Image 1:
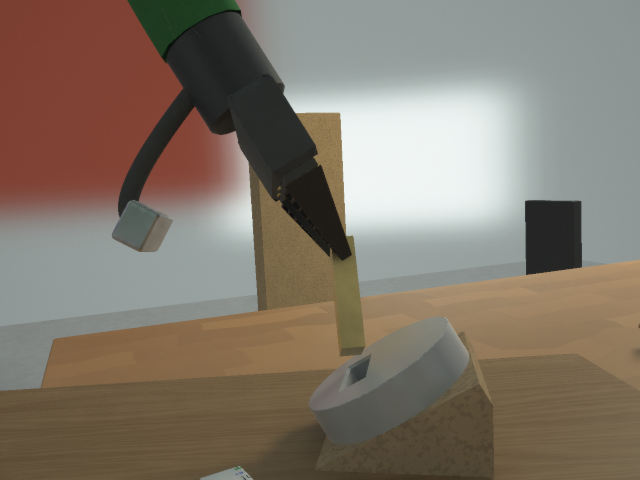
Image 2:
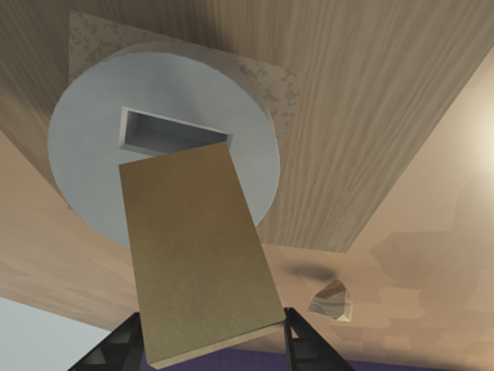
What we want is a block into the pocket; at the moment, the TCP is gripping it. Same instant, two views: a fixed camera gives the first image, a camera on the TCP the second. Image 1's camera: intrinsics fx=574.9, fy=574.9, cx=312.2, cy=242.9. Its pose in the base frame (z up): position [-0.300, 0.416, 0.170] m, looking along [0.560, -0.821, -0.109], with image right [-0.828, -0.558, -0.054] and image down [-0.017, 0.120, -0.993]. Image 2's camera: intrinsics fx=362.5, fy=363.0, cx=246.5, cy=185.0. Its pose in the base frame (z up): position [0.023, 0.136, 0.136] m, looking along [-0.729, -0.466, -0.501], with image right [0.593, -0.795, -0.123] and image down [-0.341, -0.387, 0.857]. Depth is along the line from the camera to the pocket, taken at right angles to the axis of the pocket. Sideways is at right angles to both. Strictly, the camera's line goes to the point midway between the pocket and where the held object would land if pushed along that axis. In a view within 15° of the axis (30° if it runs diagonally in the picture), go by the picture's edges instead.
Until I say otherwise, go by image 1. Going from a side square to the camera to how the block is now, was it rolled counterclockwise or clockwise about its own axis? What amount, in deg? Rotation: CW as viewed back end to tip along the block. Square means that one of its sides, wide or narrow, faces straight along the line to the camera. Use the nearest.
counterclockwise, 4 degrees
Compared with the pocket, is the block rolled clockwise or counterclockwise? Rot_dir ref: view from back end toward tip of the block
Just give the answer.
counterclockwise
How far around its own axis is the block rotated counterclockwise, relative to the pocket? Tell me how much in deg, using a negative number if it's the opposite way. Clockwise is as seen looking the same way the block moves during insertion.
17
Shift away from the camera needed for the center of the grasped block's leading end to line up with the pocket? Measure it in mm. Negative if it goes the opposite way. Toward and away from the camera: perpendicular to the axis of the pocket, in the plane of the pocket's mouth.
-1.7
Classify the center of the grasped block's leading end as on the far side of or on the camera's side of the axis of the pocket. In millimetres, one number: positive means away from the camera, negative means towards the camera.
1.7
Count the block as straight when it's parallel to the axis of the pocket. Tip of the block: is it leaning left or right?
Left.
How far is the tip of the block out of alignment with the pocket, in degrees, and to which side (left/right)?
27 degrees, left
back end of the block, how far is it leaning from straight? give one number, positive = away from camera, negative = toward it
+19°
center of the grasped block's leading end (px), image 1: (351,351)
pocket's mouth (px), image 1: (355,371)
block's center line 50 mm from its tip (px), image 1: (344,280)
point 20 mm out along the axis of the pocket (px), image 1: (340,346)
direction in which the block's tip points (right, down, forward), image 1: [0.08, 0.95, -0.30]
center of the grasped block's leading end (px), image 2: (175,163)
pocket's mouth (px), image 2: (175,140)
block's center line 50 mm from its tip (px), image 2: (202,272)
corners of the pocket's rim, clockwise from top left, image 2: (126,111), (228,136), (220,167), (123,145)
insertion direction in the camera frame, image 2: [0.00, -0.51, 0.86]
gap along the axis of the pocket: 12.4 mm
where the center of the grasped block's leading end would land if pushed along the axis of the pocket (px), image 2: (180,150)
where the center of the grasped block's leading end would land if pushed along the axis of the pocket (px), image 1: (361,367)
